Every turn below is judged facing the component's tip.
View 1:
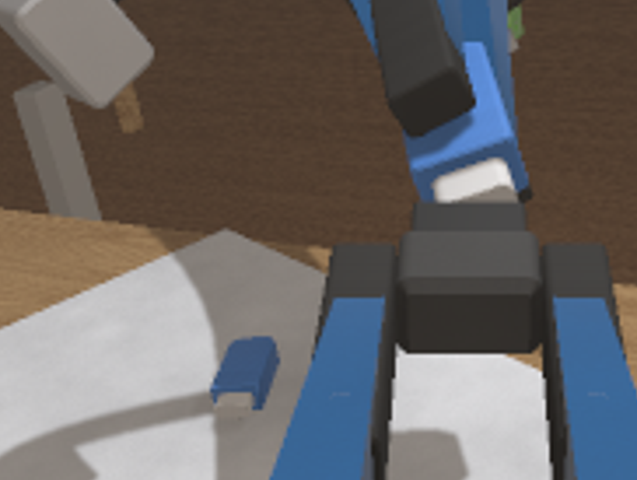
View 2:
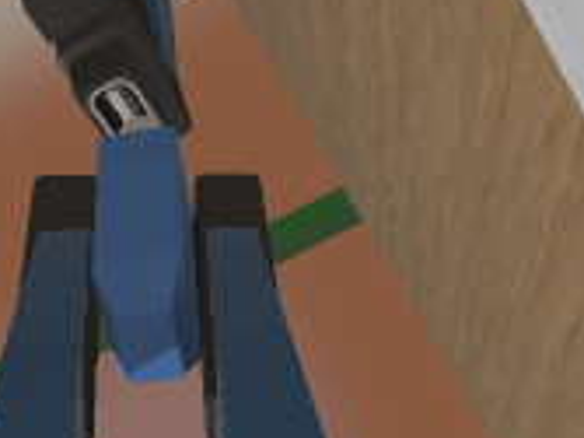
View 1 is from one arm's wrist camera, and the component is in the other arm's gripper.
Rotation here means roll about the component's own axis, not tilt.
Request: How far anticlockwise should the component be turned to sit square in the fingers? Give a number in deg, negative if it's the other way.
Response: 10

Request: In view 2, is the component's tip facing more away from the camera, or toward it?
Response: Away

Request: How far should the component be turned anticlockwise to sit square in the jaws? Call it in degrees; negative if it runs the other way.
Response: 10
